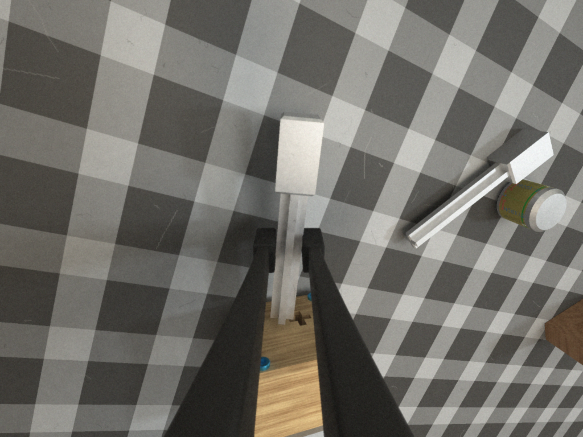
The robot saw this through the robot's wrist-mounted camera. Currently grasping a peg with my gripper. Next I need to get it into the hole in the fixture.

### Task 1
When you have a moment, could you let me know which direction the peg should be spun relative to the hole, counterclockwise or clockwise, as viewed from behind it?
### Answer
Counterclockwise
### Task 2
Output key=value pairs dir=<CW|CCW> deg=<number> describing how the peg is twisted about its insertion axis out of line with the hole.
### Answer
dir=CW deg=17
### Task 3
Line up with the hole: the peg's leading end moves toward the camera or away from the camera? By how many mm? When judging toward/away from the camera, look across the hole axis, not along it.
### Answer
3.9 mm away
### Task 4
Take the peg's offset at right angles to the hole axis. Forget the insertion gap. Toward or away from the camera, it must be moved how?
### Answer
Away from the camera
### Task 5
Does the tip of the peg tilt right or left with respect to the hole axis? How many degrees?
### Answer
5 degrees left
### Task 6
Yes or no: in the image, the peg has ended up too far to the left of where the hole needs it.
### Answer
Yes
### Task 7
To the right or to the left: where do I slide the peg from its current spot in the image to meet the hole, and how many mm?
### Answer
To the right, 8.1 mm
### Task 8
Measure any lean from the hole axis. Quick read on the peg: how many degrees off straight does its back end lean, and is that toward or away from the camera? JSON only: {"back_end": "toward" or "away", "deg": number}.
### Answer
{"back_end": "toward", "deg": 2}
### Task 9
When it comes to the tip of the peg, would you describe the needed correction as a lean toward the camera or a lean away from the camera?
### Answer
Toward
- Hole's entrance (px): (299, 318)
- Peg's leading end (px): (281, 317)
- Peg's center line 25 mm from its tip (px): (286, 269)
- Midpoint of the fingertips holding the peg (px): (288, 240)
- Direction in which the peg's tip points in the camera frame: [-0.09, 0.91, 0.40]
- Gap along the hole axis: 3.3 mm
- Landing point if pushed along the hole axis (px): (281, 323)
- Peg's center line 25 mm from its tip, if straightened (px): (281, 268)
